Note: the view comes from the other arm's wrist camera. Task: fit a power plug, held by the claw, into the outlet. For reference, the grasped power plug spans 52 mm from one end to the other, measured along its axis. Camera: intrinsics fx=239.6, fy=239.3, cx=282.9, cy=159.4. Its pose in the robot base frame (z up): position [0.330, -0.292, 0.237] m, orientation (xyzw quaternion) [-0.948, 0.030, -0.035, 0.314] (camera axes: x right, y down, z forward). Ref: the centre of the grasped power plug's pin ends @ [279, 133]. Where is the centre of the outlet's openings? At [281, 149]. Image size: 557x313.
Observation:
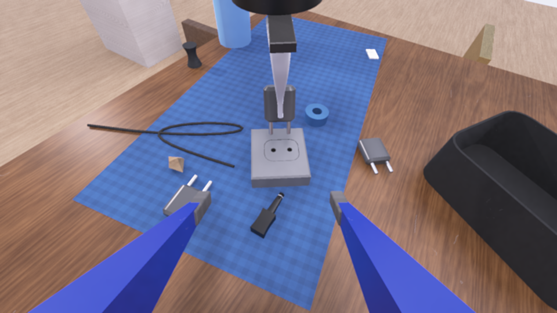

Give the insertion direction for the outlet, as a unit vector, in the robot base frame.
[0.00, 0.00, -1.00]

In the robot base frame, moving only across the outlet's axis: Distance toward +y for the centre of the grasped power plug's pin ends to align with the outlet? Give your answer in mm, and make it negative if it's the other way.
-1.5

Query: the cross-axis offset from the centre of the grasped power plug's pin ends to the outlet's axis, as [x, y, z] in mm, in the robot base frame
[2.9, -1.5, 0.0]

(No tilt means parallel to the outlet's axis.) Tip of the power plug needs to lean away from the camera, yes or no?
Yes

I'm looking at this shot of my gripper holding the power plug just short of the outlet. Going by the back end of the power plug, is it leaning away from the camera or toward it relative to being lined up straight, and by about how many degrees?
Away from the camera, 21°

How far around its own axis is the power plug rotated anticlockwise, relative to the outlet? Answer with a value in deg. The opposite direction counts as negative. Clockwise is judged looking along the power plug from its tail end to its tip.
-1

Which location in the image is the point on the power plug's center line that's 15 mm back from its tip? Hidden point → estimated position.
[279, 120]

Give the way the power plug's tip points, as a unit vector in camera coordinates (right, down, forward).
[0.00, 0.85, 0.53]

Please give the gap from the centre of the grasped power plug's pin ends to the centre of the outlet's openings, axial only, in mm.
25.8 mm

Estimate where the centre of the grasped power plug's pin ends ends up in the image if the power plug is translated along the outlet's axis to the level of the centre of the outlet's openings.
[279, 148]
